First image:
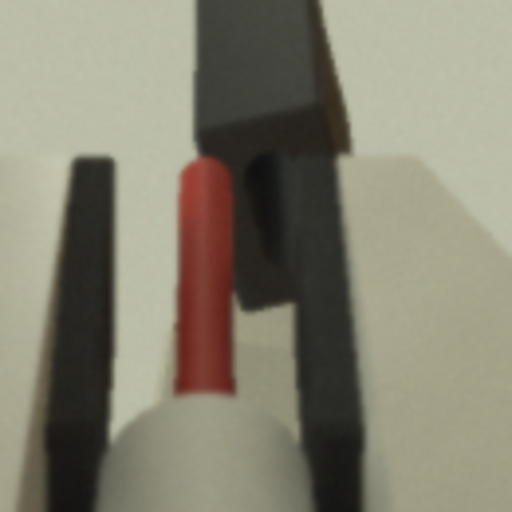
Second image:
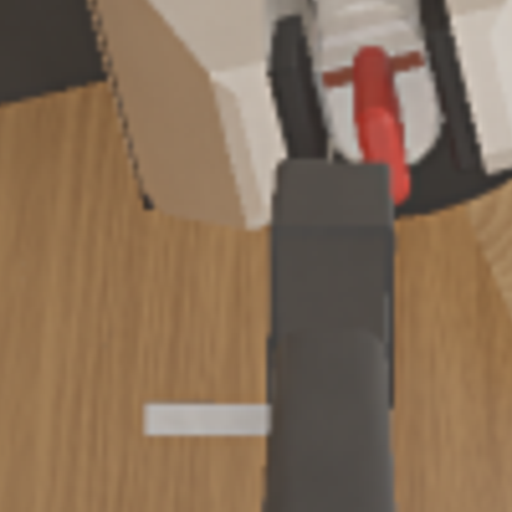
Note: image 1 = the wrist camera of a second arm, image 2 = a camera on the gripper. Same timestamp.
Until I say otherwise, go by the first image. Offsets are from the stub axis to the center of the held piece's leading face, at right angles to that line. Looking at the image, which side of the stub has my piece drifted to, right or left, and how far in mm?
Right, 4.3 mm

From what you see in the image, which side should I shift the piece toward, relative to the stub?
The left

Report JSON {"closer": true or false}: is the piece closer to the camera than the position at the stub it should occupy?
{"closer": false}

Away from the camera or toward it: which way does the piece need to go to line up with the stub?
toward
